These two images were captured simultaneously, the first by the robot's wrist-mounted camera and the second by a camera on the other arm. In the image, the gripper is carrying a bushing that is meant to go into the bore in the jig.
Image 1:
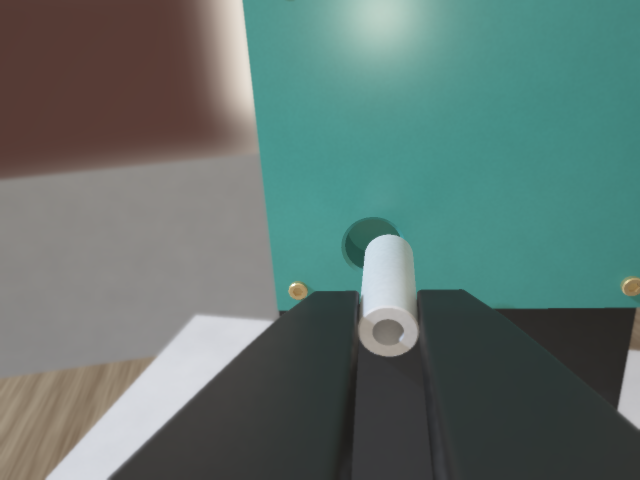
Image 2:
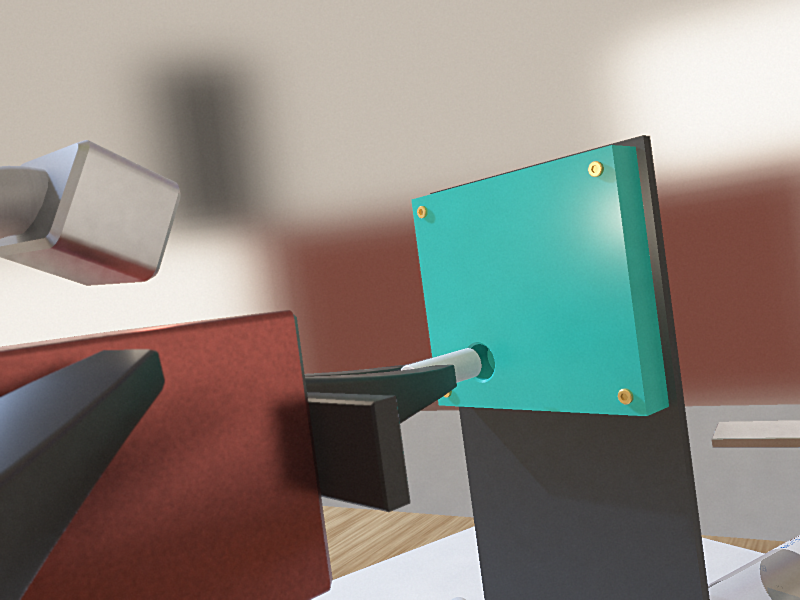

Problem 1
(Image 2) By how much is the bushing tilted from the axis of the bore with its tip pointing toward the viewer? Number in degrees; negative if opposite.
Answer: 1

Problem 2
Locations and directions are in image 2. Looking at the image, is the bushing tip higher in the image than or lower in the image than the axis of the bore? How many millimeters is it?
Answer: 0.7 mm higher

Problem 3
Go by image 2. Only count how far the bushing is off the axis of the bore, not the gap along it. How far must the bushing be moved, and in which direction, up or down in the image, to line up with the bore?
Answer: 0.7 mm down

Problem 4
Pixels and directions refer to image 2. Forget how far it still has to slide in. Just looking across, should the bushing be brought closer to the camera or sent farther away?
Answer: farther away
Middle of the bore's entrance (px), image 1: [373, 247]
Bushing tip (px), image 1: [388, 256]
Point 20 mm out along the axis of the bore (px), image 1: [371, 289]
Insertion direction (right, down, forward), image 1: [0.11, -0.40, 0.91]
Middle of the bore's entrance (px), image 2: [479, 362]
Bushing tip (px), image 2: [470, 362]
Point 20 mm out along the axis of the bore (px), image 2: [438, 373]
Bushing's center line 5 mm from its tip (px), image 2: [459, 365]
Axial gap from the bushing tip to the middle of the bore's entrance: 8.0 mm
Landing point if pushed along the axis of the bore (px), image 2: [486, 358]
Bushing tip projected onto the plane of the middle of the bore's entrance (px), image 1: [388, 241]
